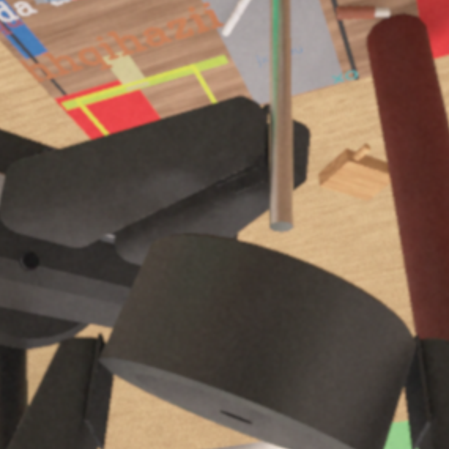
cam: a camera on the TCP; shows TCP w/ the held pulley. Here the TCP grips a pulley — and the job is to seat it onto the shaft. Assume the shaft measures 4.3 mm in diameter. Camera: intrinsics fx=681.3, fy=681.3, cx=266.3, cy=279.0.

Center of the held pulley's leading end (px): (280, 301)
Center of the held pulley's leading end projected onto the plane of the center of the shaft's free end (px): (280, 233)
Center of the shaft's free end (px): (281, 226)

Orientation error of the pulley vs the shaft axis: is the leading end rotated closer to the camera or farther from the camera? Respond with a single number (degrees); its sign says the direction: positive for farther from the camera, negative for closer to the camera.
-1
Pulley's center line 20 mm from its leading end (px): (238, 410)
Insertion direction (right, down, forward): [0.00, -0.94, 0.35]

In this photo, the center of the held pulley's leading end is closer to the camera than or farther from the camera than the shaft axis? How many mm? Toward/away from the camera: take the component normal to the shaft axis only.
Farther, 2.7 mm
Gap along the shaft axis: 12.9 mm
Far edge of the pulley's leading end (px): (281, 336)
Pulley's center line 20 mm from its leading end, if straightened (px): (281, 417)
